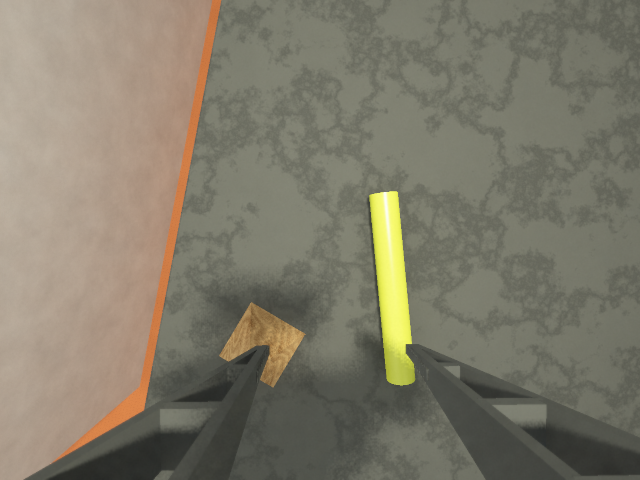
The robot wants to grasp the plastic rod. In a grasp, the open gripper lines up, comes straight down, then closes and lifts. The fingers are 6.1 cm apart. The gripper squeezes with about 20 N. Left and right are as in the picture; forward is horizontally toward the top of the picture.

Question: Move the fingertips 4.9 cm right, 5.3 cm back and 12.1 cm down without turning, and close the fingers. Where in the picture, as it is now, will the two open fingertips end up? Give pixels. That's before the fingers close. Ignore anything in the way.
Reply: (349, 359) and (421, 358)

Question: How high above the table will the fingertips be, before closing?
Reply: 0.6 cm

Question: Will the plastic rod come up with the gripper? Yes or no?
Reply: Yes
